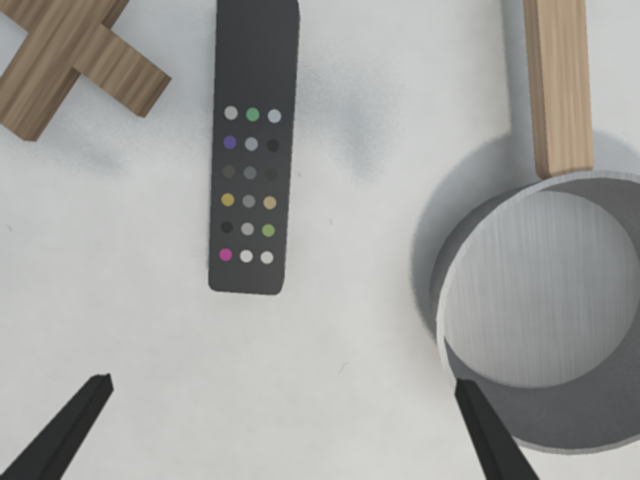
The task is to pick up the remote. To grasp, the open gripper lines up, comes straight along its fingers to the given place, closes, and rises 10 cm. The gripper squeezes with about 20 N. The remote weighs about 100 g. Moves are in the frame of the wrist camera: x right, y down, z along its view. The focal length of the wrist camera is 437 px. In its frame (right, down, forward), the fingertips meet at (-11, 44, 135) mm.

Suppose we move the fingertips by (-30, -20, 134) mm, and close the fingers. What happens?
It's held firmly, and lifts cleanly.
